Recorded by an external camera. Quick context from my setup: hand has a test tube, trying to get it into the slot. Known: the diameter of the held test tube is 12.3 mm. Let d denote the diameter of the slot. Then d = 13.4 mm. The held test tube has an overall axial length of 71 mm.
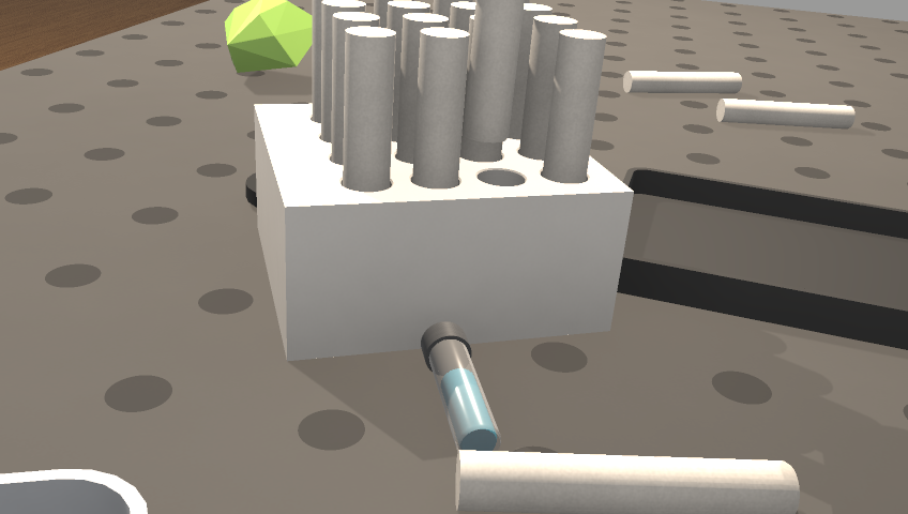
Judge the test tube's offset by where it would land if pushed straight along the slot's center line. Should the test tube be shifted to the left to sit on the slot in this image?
No
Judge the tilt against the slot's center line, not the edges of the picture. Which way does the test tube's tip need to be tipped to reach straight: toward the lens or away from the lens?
Away from the lens, by 5°.
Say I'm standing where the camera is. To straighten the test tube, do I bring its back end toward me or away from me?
Toward
